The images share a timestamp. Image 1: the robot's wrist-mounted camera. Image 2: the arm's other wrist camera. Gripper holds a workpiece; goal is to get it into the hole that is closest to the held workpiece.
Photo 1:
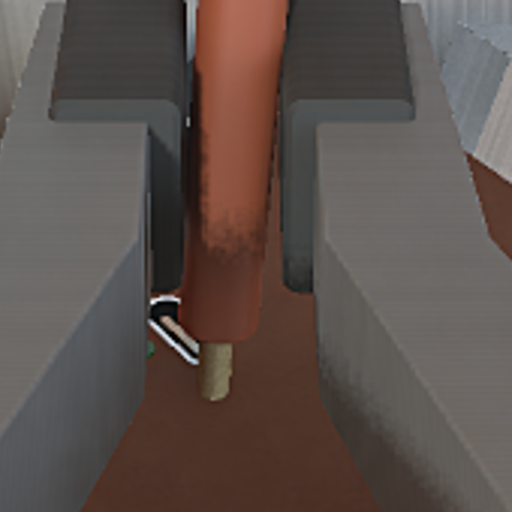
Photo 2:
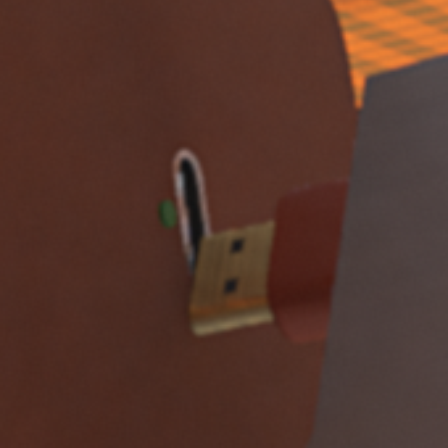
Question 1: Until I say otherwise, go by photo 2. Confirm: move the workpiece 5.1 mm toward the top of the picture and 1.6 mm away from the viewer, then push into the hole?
Not yet. Tilt the workpiece's back end 2.5° toward the viewer, pivoting on its tip. Roll it 36.7° anticlockwise, as seen from its back end. Then make that move, and push it straight in.
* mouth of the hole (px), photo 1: [186, 330]
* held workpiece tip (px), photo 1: [213, 367]
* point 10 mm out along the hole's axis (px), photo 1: [187, 235]
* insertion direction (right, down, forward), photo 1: [-0.04, 0.84, 0.54]
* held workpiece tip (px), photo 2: [199, 284]
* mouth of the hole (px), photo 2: [193, 215]
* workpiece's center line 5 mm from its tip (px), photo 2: [261, 271]
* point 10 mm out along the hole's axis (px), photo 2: [313, 186]
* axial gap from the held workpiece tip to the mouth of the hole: 0.2 mm
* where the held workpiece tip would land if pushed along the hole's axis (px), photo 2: [196, 285]
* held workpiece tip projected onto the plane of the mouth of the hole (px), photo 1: [212, 369]

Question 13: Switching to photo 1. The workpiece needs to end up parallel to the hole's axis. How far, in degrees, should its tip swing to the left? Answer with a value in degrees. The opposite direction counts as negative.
-2.6

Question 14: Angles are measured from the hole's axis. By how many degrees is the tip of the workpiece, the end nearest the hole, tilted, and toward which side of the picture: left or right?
2.6° to the left
